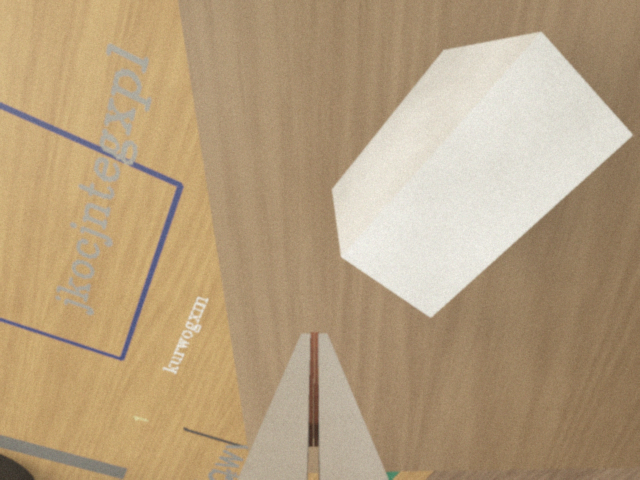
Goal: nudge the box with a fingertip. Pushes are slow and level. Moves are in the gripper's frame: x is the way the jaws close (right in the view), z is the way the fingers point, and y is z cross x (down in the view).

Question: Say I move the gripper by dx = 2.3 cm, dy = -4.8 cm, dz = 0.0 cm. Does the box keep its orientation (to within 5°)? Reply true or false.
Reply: false

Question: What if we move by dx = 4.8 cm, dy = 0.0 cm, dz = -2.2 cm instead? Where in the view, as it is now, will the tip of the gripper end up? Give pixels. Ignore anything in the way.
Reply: (450, 387)

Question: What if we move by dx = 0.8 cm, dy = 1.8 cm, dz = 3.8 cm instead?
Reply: (329, 318)

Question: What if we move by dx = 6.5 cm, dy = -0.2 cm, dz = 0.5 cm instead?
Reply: (468, 329)
